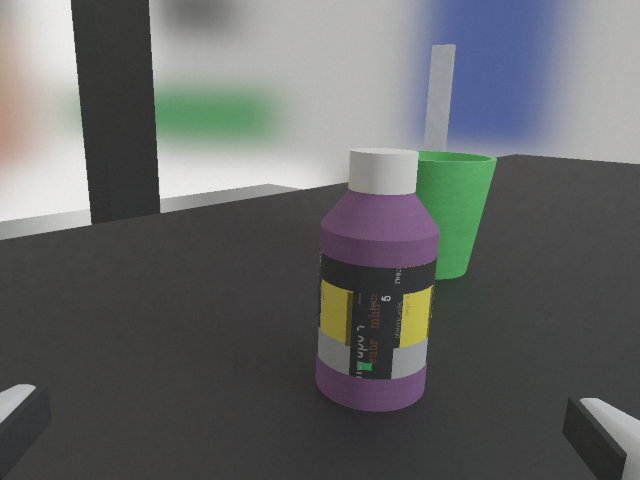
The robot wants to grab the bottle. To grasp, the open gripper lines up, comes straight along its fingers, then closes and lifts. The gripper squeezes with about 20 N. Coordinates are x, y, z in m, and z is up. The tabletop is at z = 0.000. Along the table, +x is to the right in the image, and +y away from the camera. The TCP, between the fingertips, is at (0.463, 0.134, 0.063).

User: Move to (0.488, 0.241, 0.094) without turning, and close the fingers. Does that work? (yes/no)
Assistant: no
